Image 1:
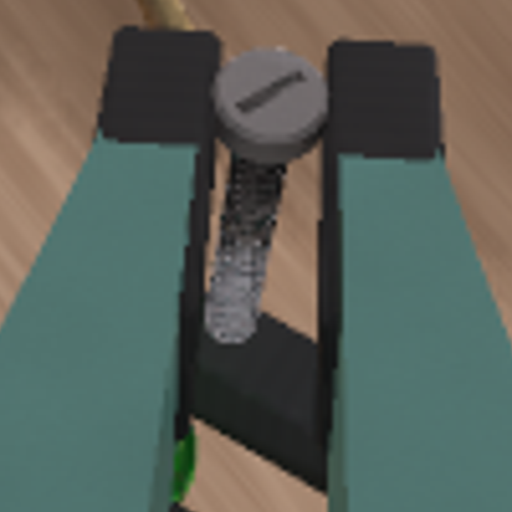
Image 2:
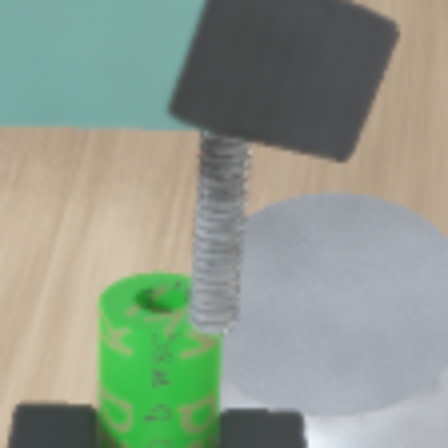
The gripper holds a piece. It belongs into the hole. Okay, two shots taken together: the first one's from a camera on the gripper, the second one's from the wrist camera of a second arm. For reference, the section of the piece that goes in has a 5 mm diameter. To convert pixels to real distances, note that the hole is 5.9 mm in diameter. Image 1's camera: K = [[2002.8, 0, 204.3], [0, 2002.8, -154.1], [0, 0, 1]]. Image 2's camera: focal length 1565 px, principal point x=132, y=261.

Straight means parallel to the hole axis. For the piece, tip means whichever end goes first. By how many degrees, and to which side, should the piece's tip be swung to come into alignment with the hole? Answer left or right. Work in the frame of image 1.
3.2 degrees, right

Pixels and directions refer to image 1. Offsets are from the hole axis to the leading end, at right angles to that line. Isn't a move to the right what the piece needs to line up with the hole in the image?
No
